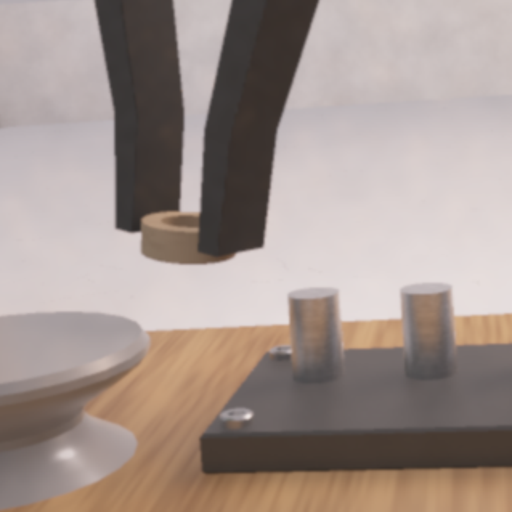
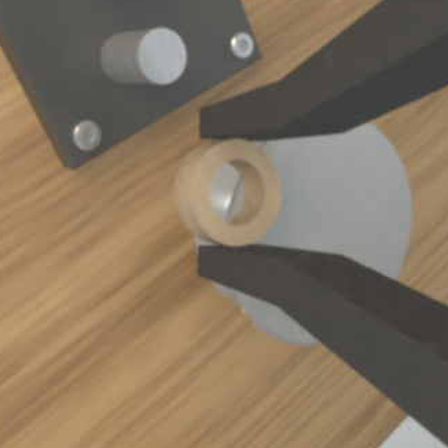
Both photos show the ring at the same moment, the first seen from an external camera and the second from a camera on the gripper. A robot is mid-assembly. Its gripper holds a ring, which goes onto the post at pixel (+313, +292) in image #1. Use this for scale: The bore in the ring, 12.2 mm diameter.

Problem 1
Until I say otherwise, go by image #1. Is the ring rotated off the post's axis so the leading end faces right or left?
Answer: left

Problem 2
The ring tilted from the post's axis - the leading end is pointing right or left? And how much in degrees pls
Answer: left, 7°

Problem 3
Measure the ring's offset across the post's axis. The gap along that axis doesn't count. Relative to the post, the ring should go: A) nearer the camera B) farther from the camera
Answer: A

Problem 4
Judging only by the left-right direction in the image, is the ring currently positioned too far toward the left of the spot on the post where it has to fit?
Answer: Yes

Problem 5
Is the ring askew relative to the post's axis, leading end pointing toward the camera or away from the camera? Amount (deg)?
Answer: away, 4°

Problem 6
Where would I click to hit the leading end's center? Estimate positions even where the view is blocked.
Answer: [188, 253]

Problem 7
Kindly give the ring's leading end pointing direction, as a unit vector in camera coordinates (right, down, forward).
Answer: [-0.06, 0.99, 0.09]

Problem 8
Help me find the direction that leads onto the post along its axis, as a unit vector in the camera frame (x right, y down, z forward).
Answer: [0.07, 1.00, 0.04]

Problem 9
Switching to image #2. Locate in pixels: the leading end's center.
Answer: [218, 192]

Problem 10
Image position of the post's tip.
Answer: [162, 56]

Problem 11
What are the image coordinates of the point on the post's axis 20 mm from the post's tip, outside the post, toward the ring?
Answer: [220, 53]

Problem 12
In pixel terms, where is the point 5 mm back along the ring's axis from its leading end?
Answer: [232, 192]

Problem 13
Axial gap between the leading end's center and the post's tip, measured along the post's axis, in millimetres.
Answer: 8.3 mm

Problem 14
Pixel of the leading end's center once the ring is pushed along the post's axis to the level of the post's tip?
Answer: [196, 186]

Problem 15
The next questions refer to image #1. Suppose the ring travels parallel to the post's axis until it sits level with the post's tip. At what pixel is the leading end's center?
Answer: [191, 292]
